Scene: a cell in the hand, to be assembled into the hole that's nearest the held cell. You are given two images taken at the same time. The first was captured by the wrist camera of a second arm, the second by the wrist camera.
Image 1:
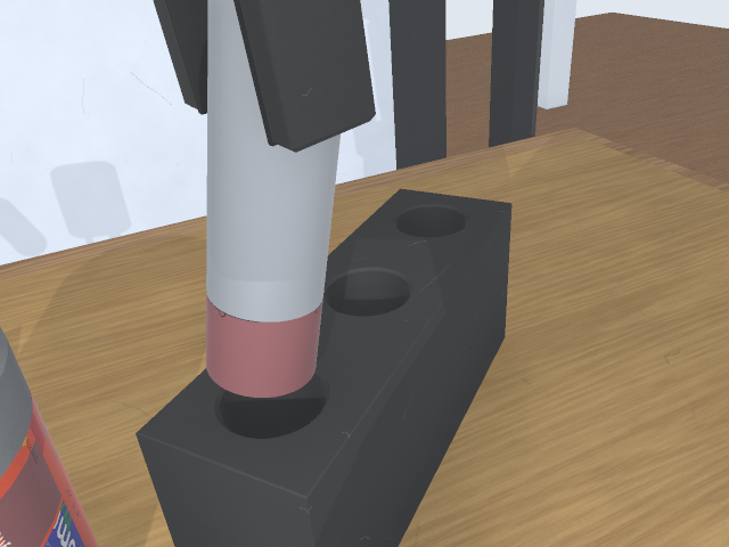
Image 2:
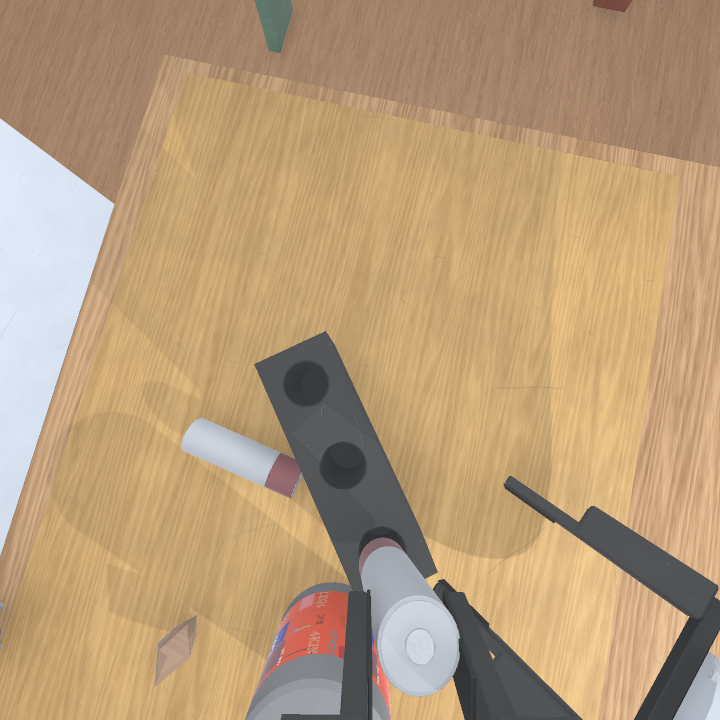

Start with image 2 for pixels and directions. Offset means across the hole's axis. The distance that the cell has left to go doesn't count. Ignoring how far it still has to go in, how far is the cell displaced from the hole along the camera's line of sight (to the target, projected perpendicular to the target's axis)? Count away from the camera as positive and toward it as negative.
+1 mm
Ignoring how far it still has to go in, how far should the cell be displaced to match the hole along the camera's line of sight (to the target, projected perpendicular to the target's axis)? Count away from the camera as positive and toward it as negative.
-1 mm
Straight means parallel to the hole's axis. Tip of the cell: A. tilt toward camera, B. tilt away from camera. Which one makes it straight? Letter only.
A
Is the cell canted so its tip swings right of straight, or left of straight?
Left
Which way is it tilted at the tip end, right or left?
left
